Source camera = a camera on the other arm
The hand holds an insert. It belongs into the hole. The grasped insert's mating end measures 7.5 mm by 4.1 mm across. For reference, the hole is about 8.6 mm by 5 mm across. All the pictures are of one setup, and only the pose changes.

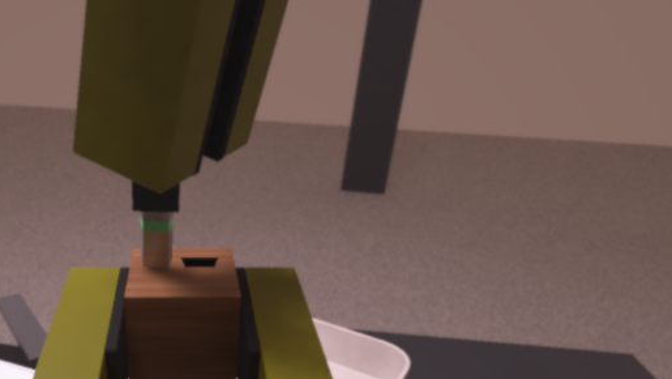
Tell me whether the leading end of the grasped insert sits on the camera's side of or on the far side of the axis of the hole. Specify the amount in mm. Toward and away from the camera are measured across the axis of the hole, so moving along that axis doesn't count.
Camera's side, 3 mm

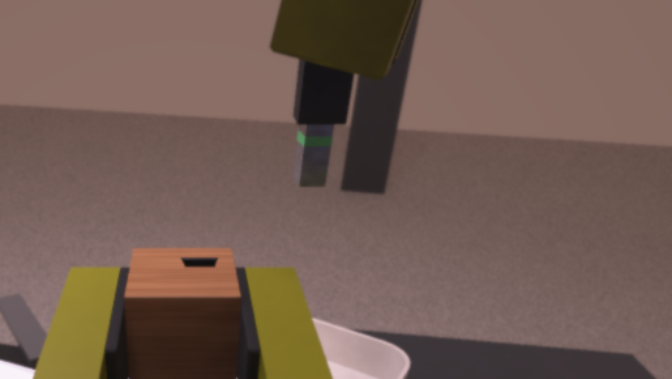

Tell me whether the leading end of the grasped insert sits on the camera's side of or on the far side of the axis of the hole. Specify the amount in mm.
Far side, 5 mm

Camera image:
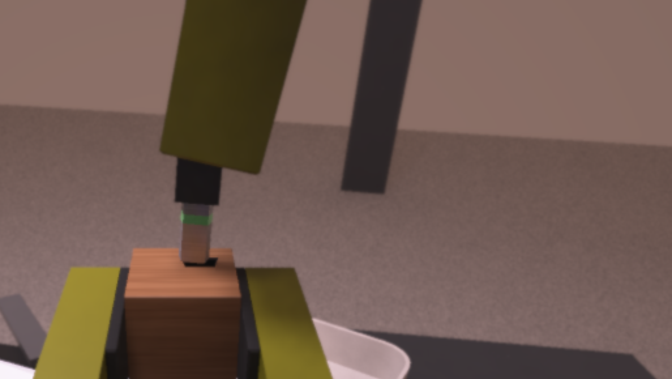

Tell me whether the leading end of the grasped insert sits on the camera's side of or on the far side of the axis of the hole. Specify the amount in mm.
0 mm

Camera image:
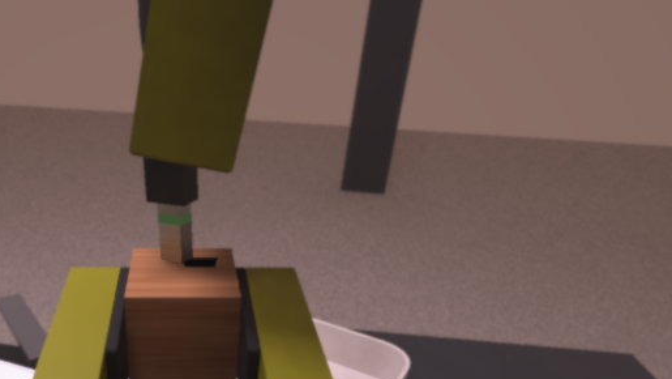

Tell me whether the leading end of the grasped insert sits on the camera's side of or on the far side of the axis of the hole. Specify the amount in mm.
0 mm

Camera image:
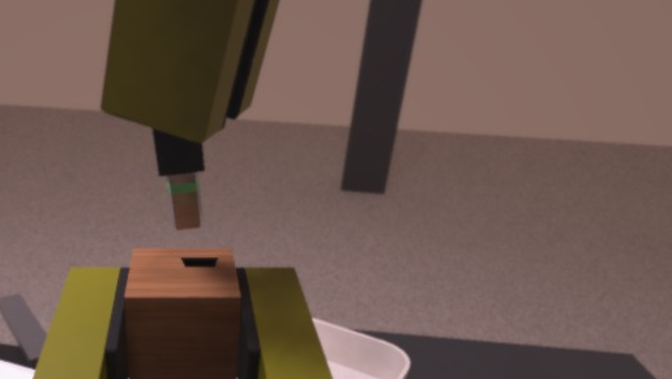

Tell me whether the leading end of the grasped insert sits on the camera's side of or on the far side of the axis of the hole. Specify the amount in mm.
Far side, 2 mm

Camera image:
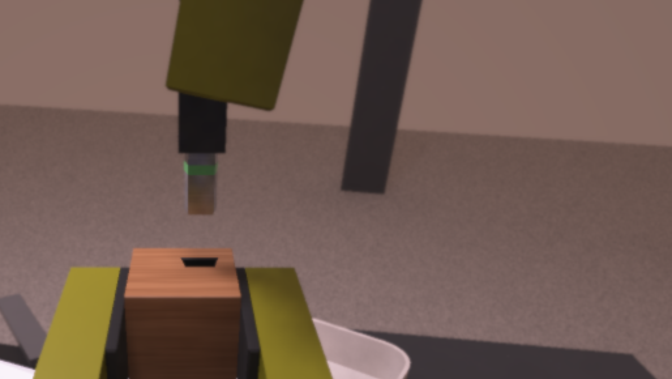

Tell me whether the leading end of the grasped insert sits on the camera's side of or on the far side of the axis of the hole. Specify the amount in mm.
0 mm

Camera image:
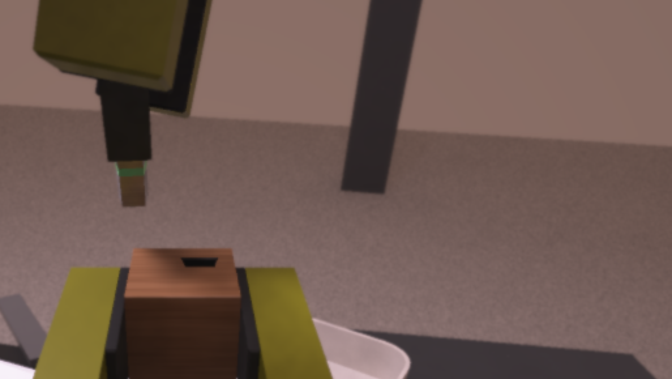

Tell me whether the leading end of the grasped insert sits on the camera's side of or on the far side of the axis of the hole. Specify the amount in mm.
Far side, 12 mm

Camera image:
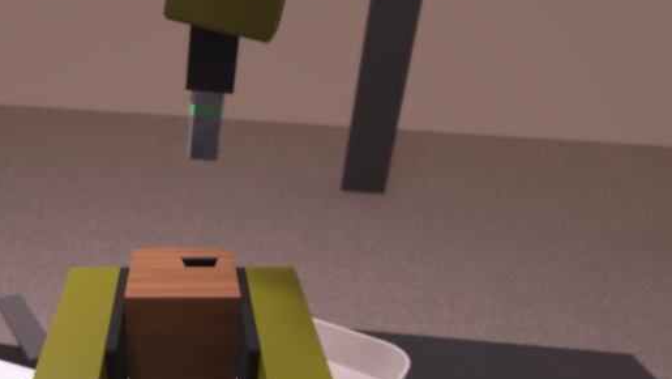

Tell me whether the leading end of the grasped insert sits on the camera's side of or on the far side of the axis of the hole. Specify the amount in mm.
Far side, 4 mm
